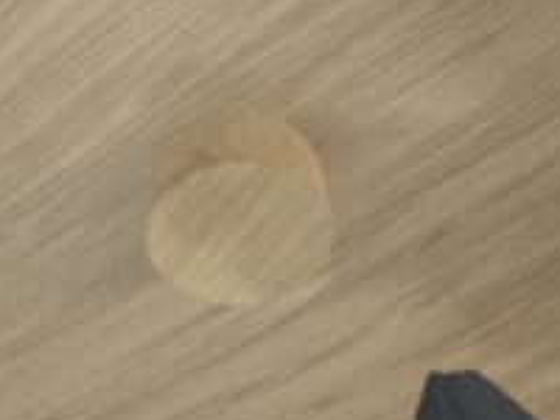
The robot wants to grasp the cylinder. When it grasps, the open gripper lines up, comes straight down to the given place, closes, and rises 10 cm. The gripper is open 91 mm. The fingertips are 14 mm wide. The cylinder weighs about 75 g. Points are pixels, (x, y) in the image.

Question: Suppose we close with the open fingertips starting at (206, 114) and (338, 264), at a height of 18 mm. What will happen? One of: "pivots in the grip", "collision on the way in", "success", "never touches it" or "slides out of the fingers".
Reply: success
